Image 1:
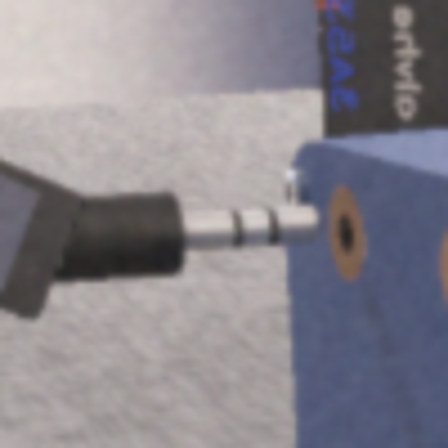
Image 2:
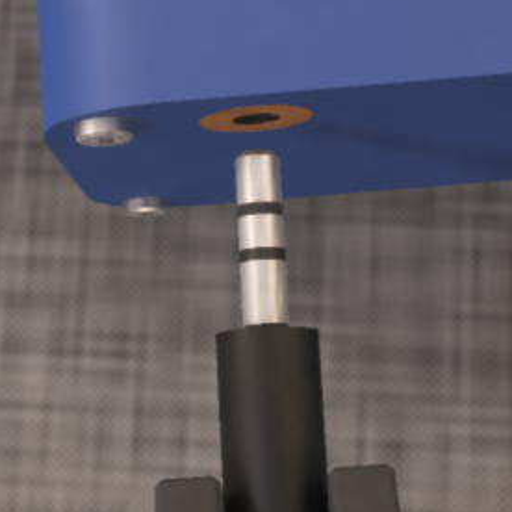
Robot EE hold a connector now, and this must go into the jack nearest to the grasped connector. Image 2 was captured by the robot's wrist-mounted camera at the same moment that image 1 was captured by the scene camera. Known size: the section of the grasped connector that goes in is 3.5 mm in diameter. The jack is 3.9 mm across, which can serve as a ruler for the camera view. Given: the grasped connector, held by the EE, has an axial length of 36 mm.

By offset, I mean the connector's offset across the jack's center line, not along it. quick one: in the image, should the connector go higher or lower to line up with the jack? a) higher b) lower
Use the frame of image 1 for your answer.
b
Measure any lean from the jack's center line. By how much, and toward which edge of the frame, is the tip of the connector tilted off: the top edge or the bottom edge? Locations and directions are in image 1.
2° toward the bottom edge
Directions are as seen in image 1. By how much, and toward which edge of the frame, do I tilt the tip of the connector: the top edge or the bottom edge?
2° toward the top edge
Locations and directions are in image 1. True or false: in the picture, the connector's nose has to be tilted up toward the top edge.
True
